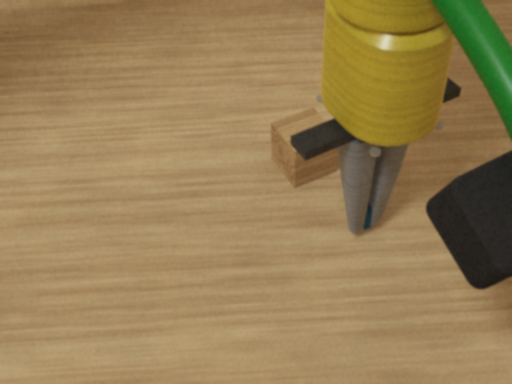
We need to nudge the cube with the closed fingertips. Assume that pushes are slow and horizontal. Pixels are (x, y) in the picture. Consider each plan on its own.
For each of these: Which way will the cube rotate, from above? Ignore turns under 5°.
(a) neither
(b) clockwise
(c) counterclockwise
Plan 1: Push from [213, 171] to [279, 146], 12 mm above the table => b
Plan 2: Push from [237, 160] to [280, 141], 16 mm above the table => b
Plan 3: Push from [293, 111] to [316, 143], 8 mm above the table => b
